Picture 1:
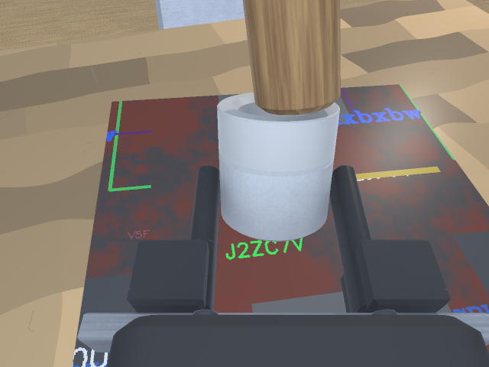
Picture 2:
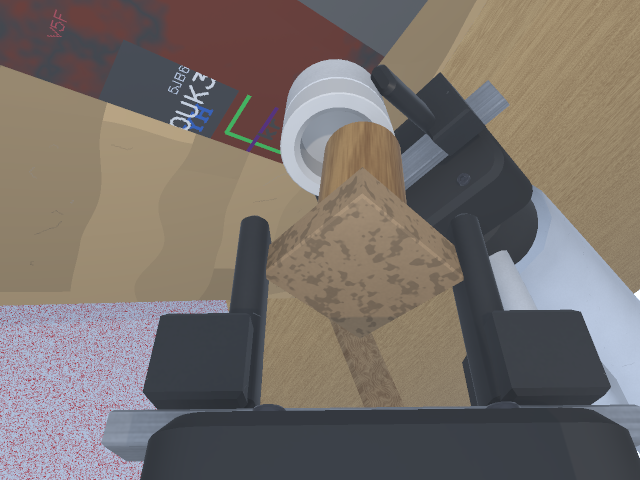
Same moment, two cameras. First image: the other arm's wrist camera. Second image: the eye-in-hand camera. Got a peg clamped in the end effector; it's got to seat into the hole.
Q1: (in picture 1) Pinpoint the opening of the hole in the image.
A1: (277, 104)
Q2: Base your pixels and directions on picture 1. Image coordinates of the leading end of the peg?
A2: (297, 104)
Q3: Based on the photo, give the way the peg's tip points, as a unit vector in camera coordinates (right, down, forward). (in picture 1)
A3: [0.13, 0.88, 0.45]
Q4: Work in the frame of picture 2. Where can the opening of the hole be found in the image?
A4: (337, 150)
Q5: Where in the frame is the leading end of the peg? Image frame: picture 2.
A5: (362, 152)
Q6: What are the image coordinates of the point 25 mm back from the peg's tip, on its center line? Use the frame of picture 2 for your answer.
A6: (361, 202)
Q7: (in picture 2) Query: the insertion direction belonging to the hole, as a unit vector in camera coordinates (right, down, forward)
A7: [-0.01, -0.58, 0.81]
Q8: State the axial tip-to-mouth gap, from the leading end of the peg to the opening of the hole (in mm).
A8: 1.4
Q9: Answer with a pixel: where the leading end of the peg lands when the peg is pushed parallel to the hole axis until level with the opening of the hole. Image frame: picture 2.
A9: (362, 151)
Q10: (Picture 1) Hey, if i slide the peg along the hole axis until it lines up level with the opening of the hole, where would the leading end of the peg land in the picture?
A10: (297, 109)
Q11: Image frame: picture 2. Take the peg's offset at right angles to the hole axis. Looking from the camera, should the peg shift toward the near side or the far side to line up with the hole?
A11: Near side
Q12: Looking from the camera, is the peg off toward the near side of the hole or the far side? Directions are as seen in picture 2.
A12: Far side
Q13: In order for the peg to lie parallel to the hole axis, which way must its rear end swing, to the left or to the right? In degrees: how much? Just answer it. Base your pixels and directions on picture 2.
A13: 5.4 degrees right
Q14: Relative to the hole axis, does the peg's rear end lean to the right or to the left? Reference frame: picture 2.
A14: left
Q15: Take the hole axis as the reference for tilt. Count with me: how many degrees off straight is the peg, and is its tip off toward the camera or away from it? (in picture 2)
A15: 5.1 degrees, toward the camera.
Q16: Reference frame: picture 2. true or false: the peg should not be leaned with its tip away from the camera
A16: false
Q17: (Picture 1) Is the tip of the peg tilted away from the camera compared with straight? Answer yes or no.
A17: yes
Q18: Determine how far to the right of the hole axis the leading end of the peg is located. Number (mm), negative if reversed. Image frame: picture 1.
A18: 5.6
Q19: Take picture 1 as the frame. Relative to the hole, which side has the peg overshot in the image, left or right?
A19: Right
